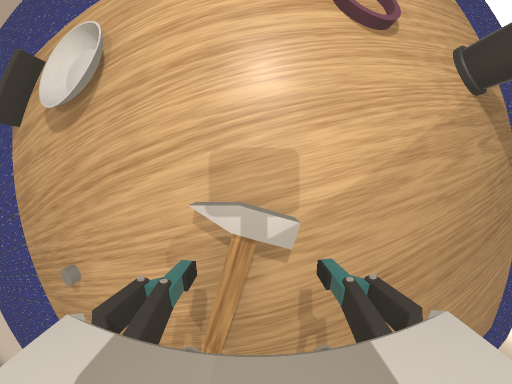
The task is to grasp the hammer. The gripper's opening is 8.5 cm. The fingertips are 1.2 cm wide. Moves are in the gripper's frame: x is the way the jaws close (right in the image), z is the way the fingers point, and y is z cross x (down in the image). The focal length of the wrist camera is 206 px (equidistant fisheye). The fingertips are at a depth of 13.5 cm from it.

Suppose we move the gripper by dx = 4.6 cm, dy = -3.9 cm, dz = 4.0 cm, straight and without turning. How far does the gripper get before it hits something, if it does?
About 5.9 cm

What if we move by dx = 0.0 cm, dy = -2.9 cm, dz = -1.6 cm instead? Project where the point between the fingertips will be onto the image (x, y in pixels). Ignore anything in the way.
[256, 236]
